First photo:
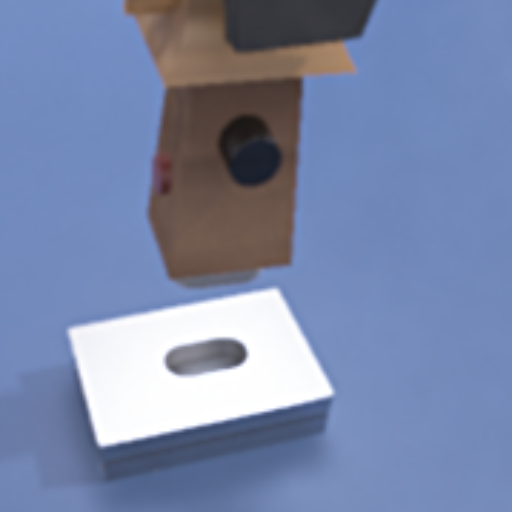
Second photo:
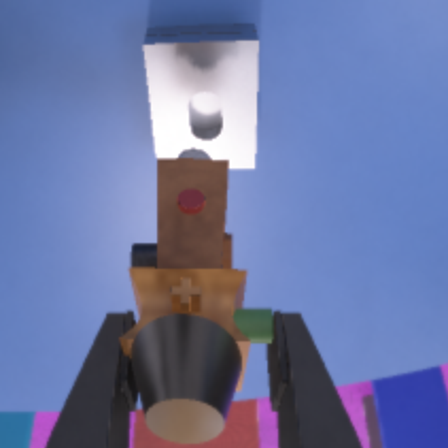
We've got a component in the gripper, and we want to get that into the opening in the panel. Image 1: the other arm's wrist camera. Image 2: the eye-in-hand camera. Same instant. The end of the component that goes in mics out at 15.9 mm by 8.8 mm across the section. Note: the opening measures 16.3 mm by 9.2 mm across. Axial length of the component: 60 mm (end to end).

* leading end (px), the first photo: [214, 268]
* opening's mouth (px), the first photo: [206, 356]
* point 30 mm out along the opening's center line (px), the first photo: [210, 218]
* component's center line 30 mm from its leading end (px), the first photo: [233, 84]
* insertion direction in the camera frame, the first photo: [0.01, 0.63, 0.78]
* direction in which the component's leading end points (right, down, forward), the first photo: [-0.04, 0.63, 0.78]
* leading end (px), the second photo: [194, 171]
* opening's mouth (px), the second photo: [205, 117]
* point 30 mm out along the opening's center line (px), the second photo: [206, 193]
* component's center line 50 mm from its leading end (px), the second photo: [186, 372]
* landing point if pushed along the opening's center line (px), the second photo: [195, 117]
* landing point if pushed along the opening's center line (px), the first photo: [210, 367]
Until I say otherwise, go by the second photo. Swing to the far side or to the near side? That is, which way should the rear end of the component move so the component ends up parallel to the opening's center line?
near side
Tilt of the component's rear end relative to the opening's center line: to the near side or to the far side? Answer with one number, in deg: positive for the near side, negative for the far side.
-2.8
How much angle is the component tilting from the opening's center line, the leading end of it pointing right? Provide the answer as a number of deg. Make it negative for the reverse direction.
0.8
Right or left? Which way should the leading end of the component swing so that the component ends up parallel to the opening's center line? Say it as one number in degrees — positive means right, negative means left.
-0.8
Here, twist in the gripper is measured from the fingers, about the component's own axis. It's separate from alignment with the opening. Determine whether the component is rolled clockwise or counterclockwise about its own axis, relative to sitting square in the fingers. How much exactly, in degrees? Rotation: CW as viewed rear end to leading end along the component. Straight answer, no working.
0.0 deg
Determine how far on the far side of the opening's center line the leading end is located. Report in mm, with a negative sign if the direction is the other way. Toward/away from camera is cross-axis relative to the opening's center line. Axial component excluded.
0.1
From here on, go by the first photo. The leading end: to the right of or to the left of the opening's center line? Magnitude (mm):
right, 0.8 mm
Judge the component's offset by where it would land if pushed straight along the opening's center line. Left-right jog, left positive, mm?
0.8 mm
